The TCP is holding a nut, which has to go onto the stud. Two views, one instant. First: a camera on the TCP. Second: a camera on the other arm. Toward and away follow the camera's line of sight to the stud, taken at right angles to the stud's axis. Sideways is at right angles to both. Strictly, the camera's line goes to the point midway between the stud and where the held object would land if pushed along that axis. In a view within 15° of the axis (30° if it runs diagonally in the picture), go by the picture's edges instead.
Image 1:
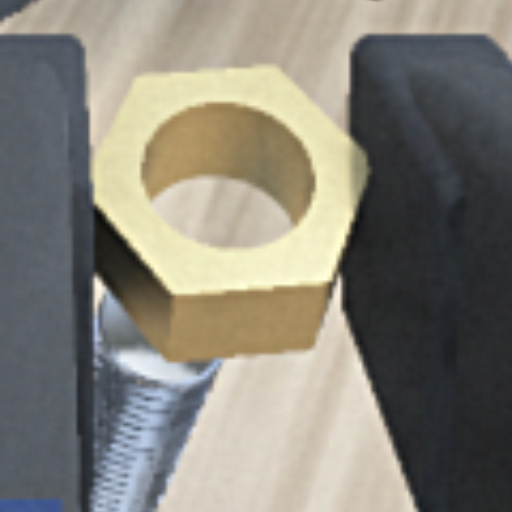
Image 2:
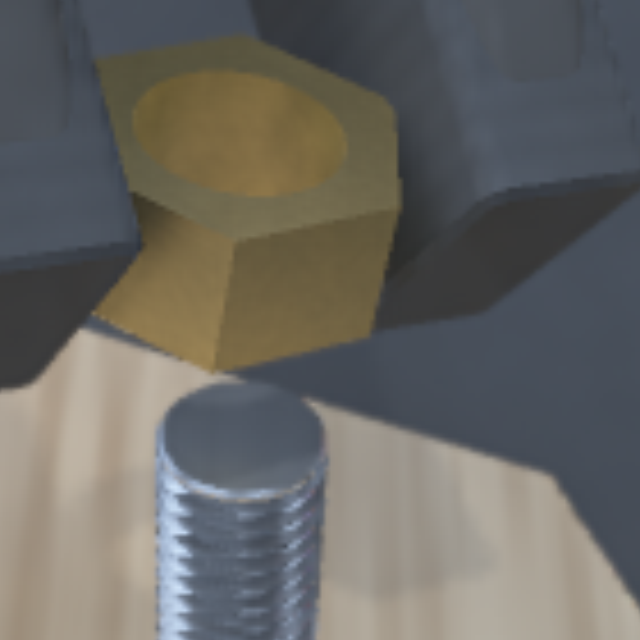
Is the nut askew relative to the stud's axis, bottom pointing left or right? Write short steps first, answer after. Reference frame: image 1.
Bottom at (217, 246)
10 mm back along its center line: (229, 159)
If it were straight, that would be at (250, 161)
The difference has a component of 20.6 px left
At about 16.47 px/mm, that's 20.6 / 16.47 = 1.3 mm
Its upper end leans asin(1.3 / 10) = 7° that way, so its bottom points right
Final answer: right
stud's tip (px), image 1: (164, 321)
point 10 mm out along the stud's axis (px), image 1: (190, 249)
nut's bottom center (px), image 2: (216, 266)
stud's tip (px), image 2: (242, 434)
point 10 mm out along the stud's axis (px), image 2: (246, 297)
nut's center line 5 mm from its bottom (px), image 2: (230, 188)
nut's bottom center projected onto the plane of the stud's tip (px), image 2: (213, 432)
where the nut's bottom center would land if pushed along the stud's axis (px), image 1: (183, 333)
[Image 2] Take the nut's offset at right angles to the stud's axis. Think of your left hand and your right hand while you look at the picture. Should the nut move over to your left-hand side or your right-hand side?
It should move over to the right-hand side.
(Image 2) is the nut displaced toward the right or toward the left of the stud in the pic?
toward the left
